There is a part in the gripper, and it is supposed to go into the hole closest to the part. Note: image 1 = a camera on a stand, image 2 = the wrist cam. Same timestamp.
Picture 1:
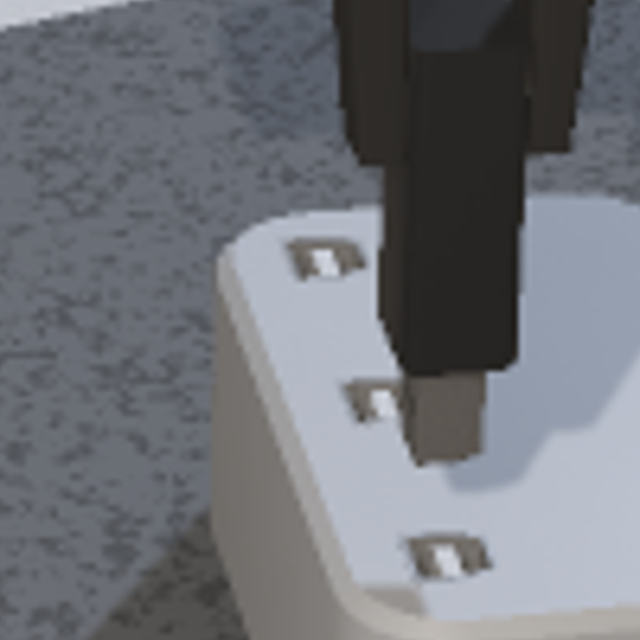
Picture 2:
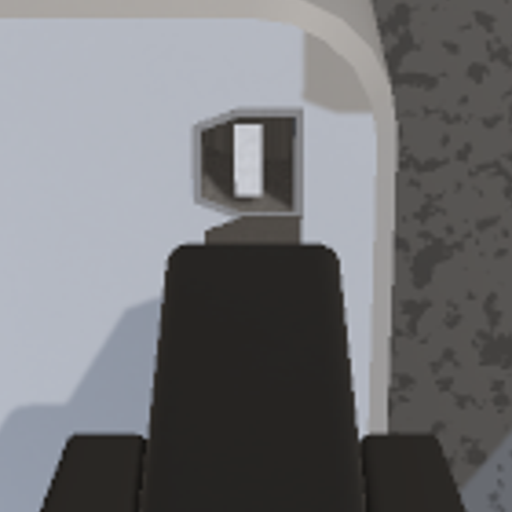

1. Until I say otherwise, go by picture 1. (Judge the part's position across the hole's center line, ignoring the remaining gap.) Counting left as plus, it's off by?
1.3 mm
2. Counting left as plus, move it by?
-1.3 mm
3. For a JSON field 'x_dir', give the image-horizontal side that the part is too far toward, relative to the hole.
left
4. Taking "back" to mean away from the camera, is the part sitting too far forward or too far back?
too far back
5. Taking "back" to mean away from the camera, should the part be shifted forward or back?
forward
